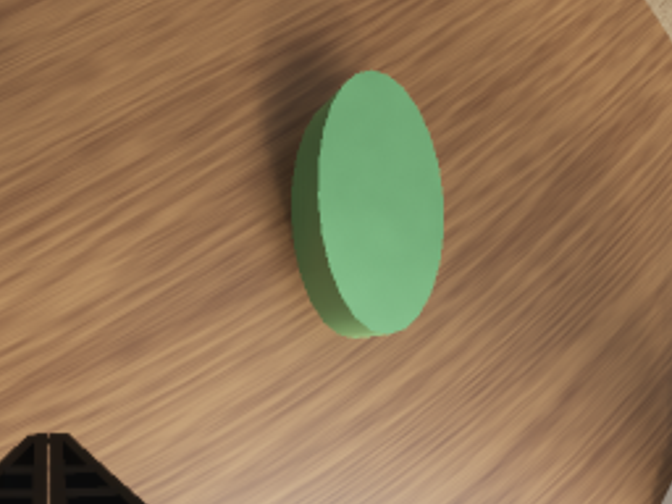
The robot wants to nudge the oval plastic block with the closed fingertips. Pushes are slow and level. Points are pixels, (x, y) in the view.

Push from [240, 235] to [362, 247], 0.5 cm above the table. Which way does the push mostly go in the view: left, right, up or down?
right

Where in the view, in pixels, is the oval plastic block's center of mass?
[366, 206]

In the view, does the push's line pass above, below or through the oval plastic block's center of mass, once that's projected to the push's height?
Below it

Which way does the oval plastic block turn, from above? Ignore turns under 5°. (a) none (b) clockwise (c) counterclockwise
c
